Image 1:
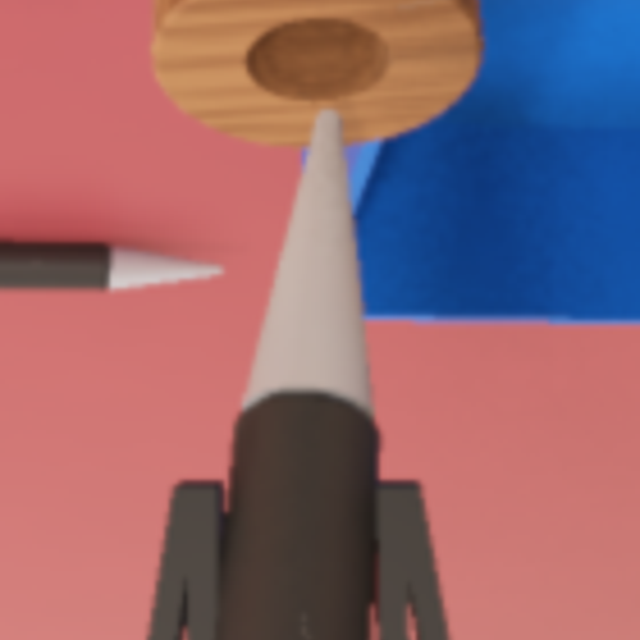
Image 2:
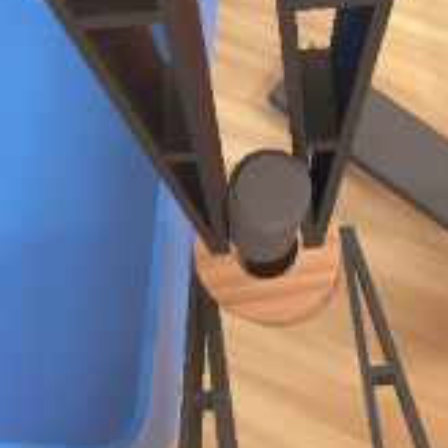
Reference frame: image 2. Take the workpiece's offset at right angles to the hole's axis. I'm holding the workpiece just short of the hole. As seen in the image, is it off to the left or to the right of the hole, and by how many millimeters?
To the left, 0.6 mm

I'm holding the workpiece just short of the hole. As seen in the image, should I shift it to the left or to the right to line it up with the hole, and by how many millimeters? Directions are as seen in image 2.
To the right, 0.6 mm

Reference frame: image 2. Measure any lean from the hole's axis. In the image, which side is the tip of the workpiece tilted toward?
Left

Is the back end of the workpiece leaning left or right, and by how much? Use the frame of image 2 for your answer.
Right, 6°

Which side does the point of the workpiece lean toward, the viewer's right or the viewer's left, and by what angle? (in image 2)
The viewer's left, 6°
